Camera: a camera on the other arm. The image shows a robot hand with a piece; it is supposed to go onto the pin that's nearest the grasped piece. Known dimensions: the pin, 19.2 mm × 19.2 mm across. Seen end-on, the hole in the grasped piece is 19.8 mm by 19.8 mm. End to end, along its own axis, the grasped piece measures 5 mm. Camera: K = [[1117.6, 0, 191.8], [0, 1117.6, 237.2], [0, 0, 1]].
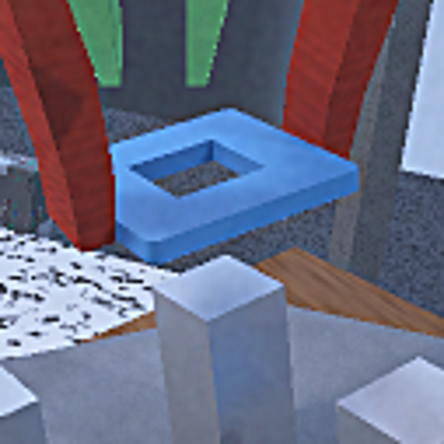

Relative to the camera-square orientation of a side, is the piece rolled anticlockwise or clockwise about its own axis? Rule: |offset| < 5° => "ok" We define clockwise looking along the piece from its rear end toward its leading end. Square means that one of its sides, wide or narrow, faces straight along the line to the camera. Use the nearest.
anticlockwise
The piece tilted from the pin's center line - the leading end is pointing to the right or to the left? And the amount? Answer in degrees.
0°
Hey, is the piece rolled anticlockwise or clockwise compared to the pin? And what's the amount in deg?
4° clockwise
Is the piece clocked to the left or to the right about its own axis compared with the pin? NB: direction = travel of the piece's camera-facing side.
left
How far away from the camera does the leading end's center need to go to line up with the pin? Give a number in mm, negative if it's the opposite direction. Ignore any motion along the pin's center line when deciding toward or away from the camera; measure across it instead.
-3
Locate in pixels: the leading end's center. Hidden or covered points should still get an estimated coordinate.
(197,188)
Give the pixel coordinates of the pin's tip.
(217,286)
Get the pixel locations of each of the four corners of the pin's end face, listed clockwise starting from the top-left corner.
(151,286), (226,254), (284,285), (206,321)
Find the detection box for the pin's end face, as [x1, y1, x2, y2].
[151, 254, 284, 321]
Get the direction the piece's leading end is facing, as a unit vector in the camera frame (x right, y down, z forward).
[0.11, 0.89, 0.44]
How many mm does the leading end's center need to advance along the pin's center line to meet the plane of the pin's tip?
20 mm
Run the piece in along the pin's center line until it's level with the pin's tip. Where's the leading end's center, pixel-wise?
(208,279)
